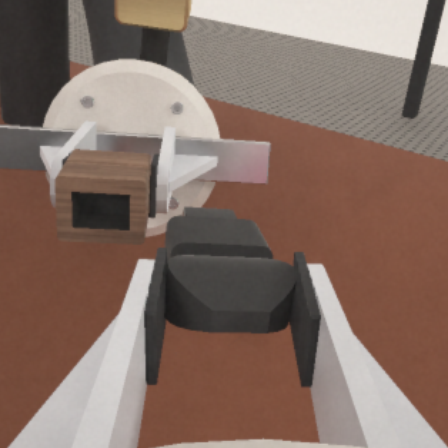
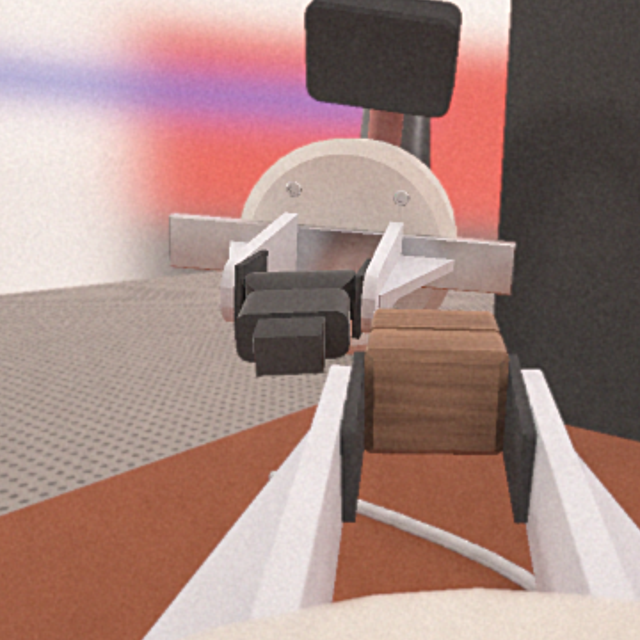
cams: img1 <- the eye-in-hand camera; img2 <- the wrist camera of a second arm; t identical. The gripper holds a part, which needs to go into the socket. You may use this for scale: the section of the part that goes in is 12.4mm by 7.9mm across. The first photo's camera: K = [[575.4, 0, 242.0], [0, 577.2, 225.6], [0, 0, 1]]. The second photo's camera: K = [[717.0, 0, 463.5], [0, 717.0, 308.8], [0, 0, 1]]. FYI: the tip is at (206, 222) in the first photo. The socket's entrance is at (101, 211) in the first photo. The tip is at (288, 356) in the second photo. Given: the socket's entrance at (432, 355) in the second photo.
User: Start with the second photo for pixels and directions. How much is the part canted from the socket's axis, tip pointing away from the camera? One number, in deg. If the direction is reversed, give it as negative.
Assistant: +2

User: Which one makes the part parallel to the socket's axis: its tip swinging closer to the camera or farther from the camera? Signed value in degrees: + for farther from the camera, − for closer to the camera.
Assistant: -2

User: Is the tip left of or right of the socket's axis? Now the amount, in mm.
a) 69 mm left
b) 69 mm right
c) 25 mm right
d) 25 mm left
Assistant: d

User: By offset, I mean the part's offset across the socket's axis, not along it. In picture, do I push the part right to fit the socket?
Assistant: Yes

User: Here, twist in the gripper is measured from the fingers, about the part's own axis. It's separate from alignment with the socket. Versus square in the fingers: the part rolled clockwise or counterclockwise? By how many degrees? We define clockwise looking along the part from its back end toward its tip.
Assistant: clockwise, 4°

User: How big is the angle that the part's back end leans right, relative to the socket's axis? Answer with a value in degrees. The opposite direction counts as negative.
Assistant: -6

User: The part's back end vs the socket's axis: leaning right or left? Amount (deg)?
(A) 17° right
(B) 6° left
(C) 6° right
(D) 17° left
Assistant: B

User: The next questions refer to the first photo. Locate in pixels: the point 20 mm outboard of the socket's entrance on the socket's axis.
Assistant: (88, 247)

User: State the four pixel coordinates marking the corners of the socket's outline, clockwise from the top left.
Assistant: (71, 191), (130, 194), (129, 230), (72, 227)

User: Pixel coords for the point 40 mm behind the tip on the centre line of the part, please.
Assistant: (232, 298)

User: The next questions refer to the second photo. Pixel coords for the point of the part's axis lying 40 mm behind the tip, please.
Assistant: (302, 292)

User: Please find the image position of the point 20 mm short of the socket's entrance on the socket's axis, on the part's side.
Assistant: (431, 324)

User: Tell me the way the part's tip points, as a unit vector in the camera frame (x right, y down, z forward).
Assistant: [0.15, 0.31, -0.94]

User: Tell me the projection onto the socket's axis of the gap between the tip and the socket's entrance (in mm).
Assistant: 1 mm

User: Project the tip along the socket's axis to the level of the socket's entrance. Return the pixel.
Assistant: (287, 357)

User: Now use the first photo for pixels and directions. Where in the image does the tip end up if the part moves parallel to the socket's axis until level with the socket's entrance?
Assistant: (206, 220)

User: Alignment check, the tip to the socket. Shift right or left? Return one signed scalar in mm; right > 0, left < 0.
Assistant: -26

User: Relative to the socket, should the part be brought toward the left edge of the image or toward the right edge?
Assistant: It should be brought toward the left edge.
